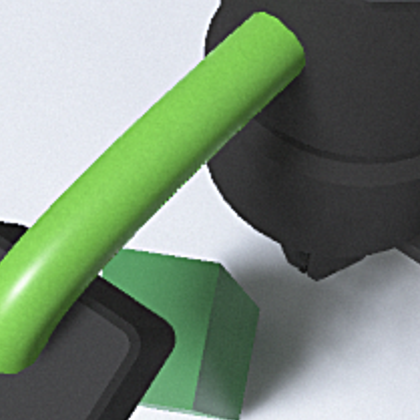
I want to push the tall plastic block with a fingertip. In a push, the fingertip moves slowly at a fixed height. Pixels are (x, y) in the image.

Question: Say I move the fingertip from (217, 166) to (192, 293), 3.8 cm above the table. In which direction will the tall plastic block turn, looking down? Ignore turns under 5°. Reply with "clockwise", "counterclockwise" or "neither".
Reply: neither
